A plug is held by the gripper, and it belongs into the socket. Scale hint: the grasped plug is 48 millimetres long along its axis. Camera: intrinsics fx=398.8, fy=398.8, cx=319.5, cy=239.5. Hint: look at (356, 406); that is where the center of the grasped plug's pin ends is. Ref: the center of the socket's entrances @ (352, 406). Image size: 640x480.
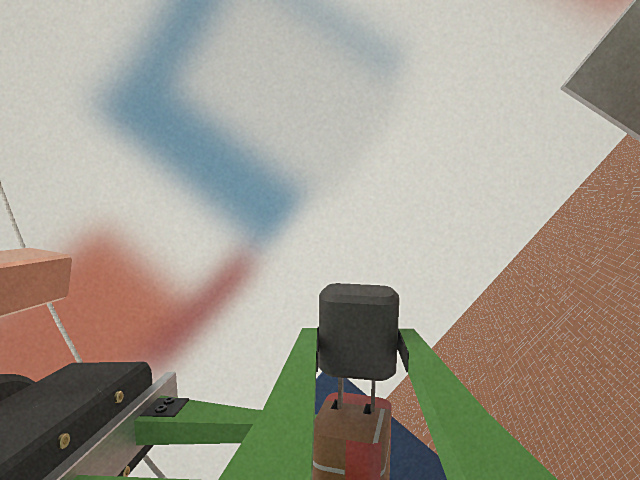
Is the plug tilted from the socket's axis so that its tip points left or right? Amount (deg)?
0°
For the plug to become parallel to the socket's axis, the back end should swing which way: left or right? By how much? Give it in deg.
0°
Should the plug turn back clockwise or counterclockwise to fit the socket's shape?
clockwise
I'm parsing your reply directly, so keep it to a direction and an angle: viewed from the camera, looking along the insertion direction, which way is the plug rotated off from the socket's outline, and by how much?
counterclockwise 6°
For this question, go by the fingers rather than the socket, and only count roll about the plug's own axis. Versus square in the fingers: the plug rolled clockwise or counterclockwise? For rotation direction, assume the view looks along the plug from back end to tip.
clockwise
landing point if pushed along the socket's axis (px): (356, 407)
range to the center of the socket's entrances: 17.1 cm
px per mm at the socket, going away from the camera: 1.3
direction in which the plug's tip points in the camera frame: [0.00, 0.98, 0.19]
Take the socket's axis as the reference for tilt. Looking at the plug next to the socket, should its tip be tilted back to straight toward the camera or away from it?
Its tip should be tilted back toward the camera.
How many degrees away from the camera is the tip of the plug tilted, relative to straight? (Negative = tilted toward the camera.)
6°
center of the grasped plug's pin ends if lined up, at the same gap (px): (352, 405)
